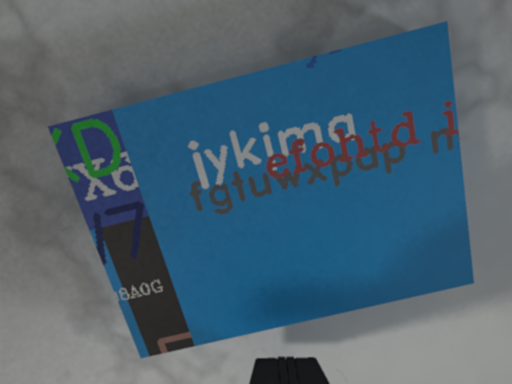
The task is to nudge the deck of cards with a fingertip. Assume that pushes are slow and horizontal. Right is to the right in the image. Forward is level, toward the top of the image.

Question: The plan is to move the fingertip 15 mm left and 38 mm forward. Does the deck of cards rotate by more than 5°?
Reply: Yes
